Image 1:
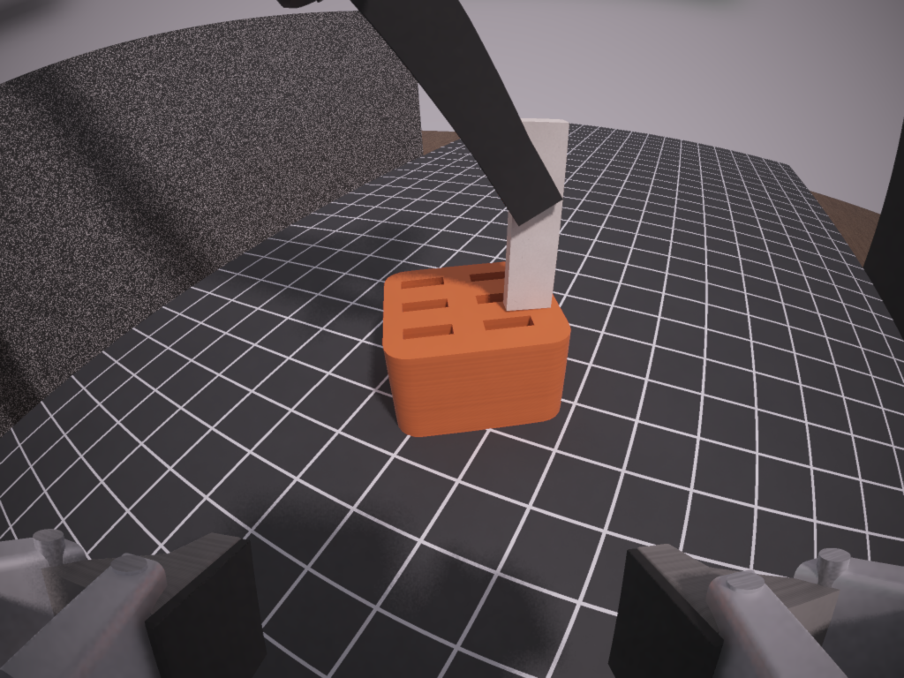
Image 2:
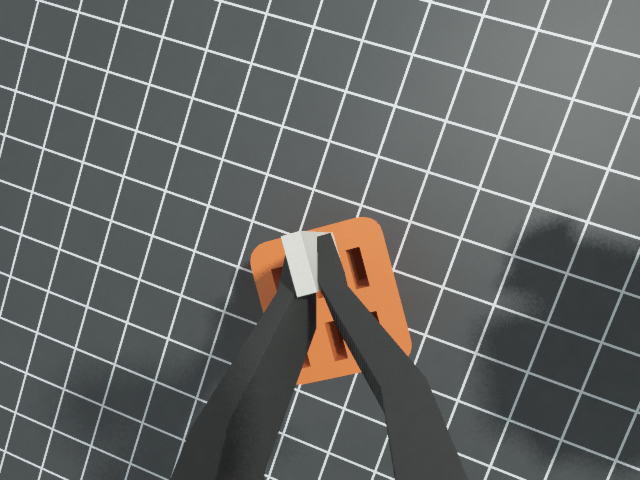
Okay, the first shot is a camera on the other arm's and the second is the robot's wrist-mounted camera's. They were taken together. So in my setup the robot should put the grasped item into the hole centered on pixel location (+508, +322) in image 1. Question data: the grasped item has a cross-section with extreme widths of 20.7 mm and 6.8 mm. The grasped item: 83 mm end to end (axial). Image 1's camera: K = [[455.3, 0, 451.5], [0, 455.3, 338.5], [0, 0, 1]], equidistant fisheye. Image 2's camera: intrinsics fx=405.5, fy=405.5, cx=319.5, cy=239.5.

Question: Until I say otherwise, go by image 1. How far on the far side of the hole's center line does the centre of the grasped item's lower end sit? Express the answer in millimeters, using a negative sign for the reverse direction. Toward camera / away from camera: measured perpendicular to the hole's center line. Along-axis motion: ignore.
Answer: 13

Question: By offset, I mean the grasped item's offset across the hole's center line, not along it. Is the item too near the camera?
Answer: No

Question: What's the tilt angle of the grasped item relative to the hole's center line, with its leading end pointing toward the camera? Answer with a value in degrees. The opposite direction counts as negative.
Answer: 1

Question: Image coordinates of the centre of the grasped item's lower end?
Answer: [526, 305]

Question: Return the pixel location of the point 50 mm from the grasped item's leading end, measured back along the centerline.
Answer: [535, 200]

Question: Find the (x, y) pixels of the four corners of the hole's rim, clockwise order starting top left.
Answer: [482, 320], [530, 315], [534, 325], [485, 330]

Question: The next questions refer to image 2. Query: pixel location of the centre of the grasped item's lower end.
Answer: [332, 253]

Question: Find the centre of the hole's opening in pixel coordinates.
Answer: [357, 268]

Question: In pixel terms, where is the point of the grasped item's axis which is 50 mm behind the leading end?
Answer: [315, 258]

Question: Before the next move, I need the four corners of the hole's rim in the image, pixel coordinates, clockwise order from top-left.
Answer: [345, 250], [359, 246], [369, 286], [355, 289]

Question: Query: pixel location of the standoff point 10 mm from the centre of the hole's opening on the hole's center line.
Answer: [356, 270]

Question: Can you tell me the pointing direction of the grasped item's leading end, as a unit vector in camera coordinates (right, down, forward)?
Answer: [0.16, -0.01, 0.99]

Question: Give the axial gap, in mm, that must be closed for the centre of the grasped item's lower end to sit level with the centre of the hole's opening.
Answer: 1 mm

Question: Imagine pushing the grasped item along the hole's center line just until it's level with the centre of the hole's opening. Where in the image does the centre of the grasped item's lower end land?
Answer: [332, 253]

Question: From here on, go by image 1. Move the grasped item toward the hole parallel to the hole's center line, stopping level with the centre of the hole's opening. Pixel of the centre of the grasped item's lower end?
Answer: [526, 306]
